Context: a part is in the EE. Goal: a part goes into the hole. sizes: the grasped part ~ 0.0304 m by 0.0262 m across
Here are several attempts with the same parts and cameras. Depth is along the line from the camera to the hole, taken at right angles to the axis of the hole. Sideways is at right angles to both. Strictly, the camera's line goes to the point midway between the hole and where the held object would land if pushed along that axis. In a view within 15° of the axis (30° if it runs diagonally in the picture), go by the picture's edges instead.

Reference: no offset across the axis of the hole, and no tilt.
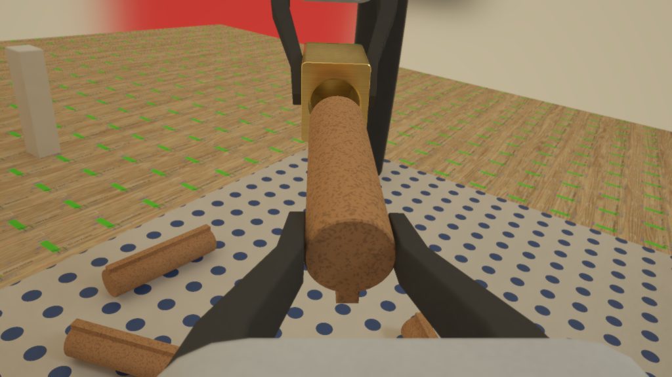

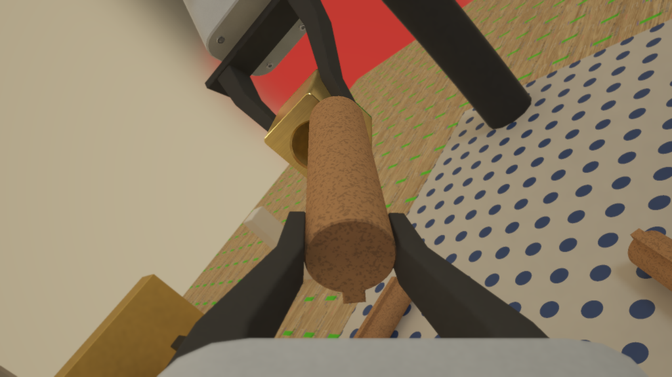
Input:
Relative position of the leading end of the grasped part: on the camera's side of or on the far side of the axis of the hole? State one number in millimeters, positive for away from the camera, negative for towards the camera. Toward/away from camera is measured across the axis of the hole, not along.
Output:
-15.2
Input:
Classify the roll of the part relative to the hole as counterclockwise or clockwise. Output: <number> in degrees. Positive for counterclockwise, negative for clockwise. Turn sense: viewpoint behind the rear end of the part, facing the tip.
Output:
-42
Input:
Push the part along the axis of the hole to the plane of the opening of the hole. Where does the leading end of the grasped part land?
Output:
(336, 120)
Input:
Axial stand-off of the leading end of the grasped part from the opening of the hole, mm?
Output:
1.4 mm

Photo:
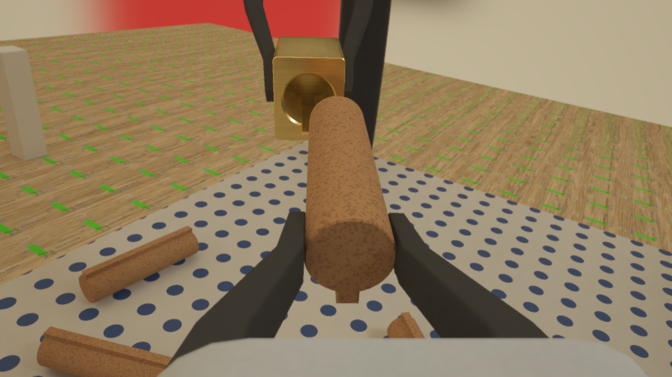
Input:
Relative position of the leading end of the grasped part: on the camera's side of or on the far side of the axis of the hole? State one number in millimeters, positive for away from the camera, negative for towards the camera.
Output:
5.7
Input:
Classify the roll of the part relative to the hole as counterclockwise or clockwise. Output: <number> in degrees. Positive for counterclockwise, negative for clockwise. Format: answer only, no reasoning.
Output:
0
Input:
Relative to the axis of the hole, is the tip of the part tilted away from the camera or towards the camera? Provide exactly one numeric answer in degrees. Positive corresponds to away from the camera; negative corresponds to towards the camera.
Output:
0
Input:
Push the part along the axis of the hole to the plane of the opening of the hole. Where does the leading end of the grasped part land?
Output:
(334, 109)
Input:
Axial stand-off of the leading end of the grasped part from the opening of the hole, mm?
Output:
17.8 mm

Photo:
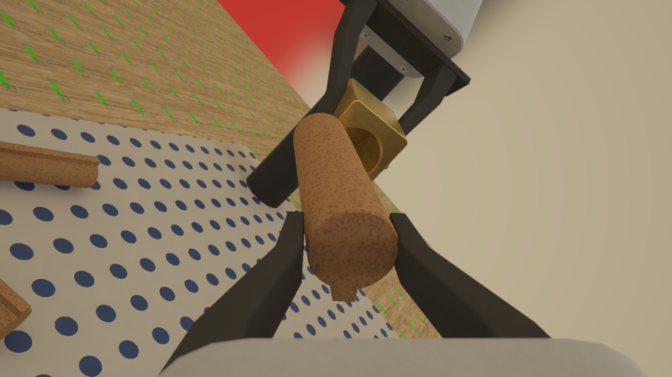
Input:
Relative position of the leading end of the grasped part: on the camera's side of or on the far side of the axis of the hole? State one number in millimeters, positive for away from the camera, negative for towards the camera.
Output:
-10.1
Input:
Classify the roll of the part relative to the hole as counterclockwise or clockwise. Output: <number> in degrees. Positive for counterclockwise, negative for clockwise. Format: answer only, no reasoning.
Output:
31
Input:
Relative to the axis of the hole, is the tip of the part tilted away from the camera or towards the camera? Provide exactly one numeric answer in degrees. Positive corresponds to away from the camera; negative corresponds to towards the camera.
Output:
2
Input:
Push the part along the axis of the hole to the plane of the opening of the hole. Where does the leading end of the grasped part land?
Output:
(320, 137)
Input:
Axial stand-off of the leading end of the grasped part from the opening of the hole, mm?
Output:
1.4 mm

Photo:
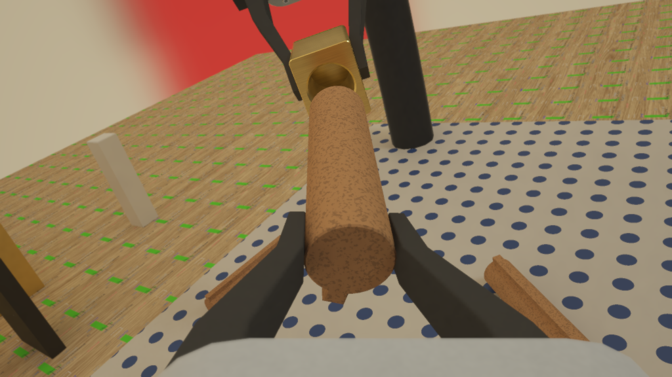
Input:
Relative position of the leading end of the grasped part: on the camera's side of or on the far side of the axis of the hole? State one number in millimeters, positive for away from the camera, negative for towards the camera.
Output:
-2.2
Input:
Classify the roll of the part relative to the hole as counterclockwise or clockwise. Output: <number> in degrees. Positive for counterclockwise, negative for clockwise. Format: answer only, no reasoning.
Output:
-35
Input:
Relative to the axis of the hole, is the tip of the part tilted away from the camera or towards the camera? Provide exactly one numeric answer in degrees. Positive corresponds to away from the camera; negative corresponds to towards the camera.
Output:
-3
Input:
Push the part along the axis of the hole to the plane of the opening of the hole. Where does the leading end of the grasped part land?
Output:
(333, 83)
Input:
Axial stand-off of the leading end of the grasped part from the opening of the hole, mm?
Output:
46.3 mm

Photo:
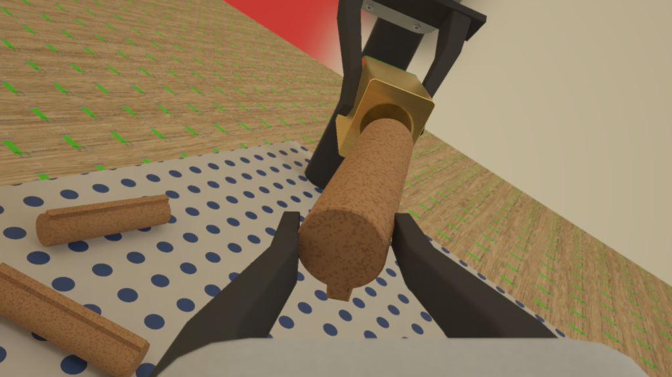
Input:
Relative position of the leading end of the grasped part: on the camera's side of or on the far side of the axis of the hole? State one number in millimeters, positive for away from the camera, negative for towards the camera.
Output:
2.4
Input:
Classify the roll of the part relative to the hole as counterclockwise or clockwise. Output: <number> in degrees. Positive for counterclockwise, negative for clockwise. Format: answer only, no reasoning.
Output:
20
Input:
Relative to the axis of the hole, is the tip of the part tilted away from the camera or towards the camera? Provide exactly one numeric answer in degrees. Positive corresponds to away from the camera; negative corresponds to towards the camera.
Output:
12
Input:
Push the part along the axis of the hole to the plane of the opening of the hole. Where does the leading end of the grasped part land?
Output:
(383, 135)
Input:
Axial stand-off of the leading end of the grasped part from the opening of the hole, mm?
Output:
11.7 mm

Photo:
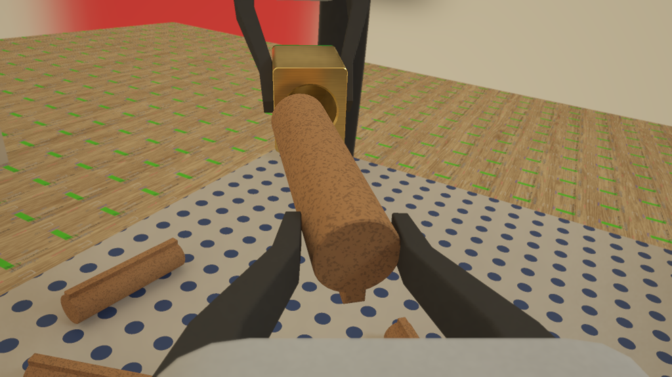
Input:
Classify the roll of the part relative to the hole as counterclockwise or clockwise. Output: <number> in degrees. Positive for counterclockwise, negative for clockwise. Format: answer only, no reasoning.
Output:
0
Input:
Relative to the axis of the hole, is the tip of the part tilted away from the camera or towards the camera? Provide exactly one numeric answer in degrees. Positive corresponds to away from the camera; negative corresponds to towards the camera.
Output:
-1
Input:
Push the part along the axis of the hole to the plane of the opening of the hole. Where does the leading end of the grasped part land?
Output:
(297, 113)
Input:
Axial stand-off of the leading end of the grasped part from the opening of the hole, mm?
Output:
9.1 mm

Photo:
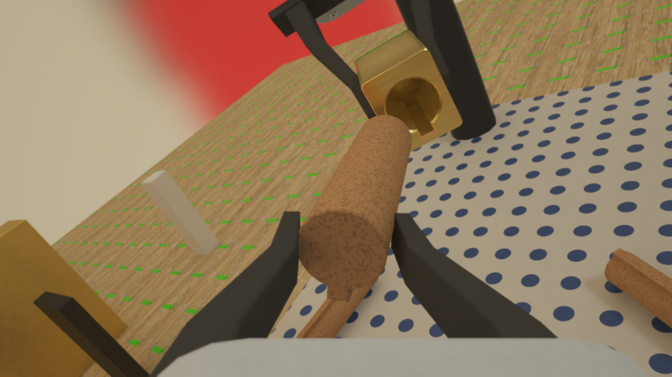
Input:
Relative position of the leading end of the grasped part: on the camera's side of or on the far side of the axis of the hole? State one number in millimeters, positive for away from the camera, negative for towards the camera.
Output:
7.7
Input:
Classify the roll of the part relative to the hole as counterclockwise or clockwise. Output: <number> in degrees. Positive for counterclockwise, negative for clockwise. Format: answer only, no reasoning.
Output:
-33
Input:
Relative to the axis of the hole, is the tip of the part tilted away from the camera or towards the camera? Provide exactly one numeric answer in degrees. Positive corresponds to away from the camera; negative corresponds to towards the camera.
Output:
12
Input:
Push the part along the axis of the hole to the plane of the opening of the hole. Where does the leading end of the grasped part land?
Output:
(382, 134)
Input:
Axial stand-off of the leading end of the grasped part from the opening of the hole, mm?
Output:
7.9 mm
